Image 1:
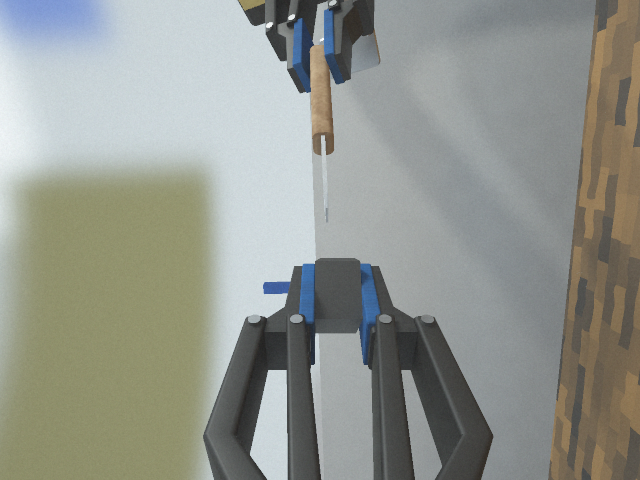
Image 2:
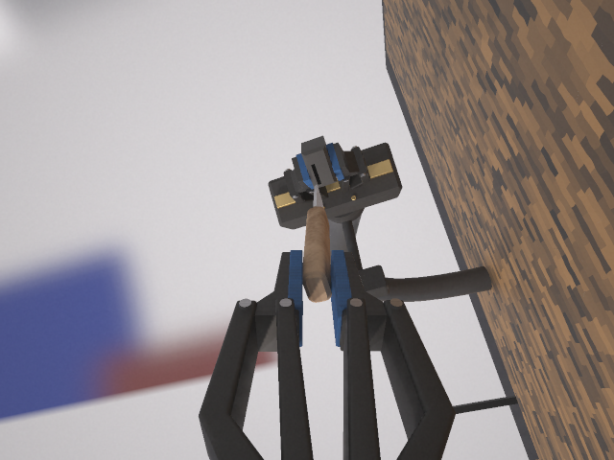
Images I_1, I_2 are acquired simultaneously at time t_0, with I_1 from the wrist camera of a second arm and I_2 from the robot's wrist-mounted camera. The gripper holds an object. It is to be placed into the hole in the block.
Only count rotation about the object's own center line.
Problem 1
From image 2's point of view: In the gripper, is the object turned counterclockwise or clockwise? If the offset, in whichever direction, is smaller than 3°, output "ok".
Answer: counterclockwise
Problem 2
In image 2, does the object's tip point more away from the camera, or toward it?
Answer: away
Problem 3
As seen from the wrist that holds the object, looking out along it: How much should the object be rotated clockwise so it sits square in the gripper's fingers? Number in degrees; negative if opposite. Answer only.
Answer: 17.0
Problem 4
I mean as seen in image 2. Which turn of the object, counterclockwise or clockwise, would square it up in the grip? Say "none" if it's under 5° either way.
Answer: clockwise
